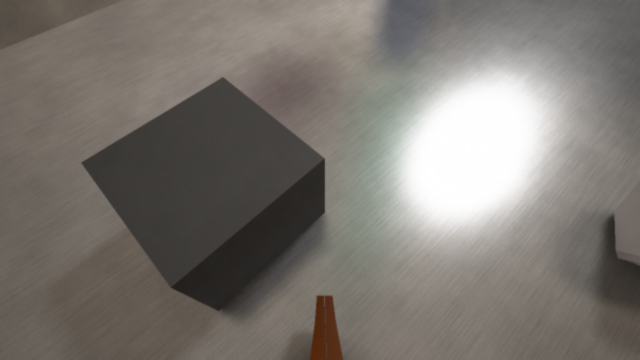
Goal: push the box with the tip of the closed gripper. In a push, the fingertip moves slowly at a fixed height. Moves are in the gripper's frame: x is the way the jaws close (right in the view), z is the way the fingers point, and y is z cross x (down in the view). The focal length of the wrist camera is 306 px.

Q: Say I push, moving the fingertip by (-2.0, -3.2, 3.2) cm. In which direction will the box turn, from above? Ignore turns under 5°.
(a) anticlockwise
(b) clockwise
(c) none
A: a

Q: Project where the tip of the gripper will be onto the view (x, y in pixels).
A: (282, 210)

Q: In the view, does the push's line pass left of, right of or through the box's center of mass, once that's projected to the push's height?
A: Right of it
